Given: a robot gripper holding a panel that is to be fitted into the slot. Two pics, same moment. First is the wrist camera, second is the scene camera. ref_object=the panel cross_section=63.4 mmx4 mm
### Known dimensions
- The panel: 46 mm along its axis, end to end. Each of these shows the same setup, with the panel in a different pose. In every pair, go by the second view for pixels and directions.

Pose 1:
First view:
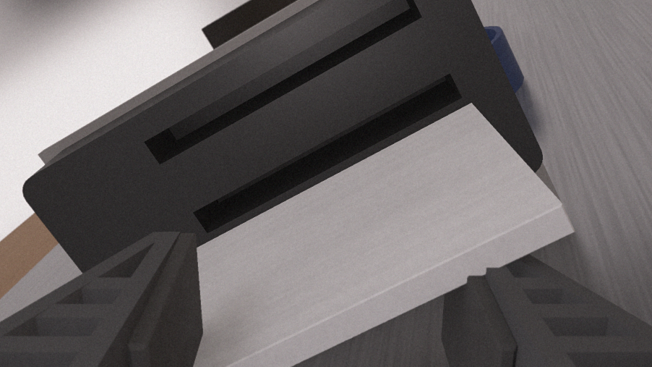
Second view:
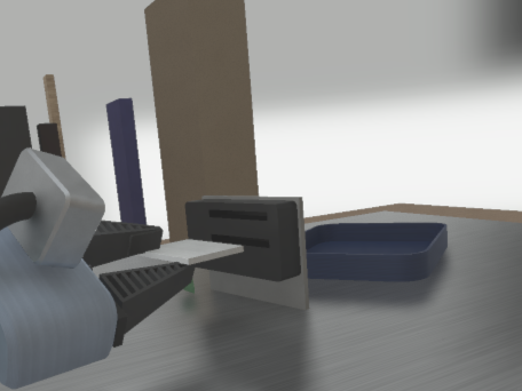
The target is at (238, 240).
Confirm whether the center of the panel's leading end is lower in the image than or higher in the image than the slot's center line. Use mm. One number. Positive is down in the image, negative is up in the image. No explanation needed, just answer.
-0.8

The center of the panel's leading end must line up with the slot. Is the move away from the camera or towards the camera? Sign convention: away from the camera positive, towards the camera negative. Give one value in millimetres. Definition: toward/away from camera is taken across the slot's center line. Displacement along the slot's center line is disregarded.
0.3

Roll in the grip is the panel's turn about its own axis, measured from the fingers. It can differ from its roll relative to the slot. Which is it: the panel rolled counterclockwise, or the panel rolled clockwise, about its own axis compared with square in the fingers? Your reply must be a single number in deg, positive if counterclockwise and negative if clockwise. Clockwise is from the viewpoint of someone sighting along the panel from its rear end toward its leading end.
29

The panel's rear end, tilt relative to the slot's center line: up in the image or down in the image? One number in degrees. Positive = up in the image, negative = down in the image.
0

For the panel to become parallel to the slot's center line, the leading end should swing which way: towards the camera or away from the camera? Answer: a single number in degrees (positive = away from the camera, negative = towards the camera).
0
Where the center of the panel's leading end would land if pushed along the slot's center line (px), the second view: (238, 239)
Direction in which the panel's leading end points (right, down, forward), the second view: [0.73, -0.19, 0.65]

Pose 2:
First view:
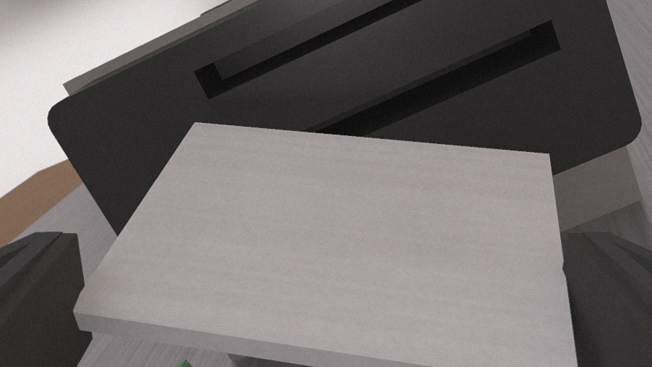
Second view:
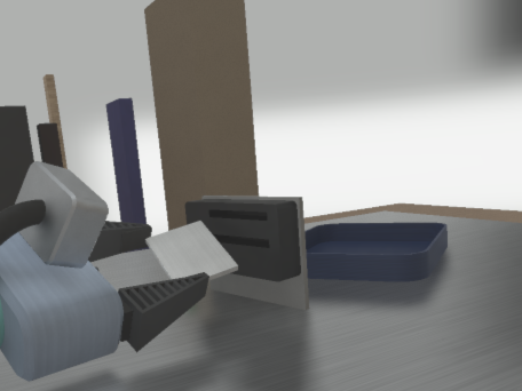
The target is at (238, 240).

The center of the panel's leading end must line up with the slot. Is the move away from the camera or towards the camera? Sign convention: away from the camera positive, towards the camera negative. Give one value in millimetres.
-8.2

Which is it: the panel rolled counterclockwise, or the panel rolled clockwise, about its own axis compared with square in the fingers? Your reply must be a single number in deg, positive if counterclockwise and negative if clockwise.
2

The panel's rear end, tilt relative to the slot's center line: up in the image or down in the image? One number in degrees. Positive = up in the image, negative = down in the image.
-6

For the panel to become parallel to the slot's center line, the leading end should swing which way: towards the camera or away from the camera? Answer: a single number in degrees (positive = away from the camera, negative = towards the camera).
20
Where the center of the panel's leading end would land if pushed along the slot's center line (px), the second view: (231, 240)
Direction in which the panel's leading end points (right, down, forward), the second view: [0.88, -0.32, 0.36]

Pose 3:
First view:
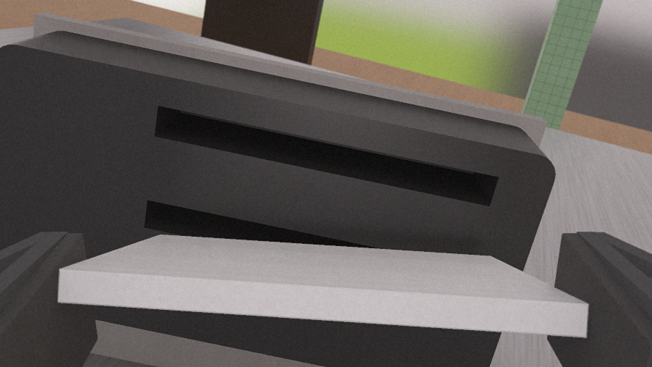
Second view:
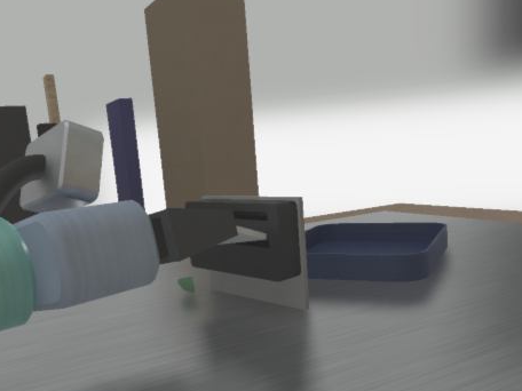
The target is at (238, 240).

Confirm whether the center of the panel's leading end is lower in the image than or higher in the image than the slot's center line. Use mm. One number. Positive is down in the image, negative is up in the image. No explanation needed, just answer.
-0.8

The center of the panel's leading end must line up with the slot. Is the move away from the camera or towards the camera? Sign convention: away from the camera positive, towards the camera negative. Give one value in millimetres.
3.9

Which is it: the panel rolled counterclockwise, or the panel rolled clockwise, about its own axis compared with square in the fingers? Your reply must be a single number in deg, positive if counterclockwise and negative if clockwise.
-4

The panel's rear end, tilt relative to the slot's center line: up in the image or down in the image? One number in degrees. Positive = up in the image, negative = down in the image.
20

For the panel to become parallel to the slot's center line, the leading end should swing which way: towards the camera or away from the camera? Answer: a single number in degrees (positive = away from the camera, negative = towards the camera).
-3
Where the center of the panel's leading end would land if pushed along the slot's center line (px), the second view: (241, 238)
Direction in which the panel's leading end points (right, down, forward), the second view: [0.73, 0.16, 0.67]

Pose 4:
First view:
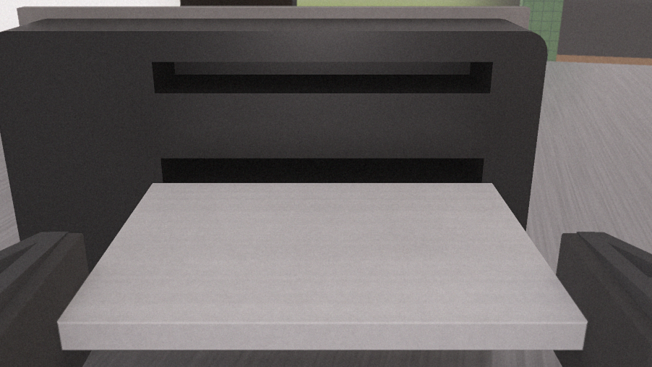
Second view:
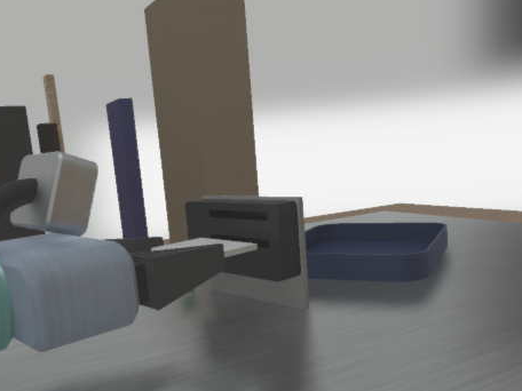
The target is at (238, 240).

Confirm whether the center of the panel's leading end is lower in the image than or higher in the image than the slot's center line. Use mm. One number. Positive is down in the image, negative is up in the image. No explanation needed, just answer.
0.0

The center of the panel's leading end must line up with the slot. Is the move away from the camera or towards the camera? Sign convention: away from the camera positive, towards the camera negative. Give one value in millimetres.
0.0

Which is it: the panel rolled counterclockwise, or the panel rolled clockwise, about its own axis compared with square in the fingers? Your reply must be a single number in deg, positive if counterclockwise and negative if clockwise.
0

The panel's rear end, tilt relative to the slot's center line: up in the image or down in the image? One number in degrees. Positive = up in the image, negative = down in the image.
0

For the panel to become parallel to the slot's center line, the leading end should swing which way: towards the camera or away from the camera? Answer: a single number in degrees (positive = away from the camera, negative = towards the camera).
0
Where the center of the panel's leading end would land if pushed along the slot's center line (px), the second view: (238, 240)
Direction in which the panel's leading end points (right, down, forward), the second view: [0.73, -0.19, 0.66]

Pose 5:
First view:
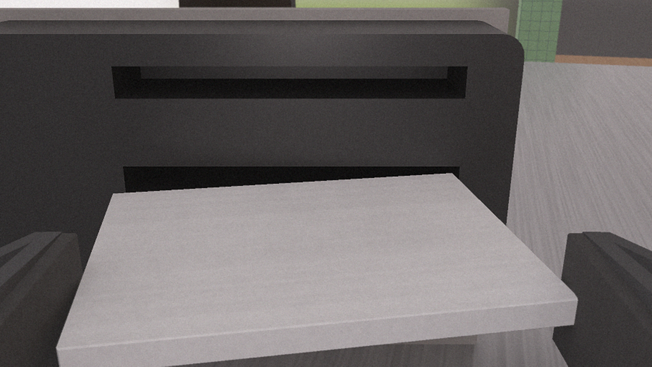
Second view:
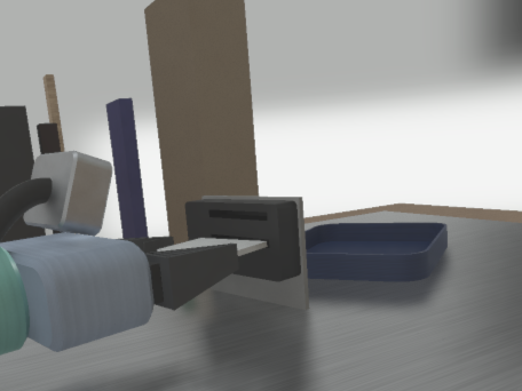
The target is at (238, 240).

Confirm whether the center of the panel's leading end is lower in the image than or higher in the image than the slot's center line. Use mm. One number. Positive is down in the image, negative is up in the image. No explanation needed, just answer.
0.0

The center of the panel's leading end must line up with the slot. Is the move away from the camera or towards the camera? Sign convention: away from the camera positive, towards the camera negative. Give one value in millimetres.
-0.1

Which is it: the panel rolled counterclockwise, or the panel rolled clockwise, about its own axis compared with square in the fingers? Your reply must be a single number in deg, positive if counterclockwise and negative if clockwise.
0

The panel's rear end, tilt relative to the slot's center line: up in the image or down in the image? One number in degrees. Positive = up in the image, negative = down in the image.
-2

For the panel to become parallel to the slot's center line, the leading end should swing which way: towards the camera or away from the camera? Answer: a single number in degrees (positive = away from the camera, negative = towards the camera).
-9
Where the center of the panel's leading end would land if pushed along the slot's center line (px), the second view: (238, 240)
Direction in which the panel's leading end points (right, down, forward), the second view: [0.61, -0.21, 0.77]
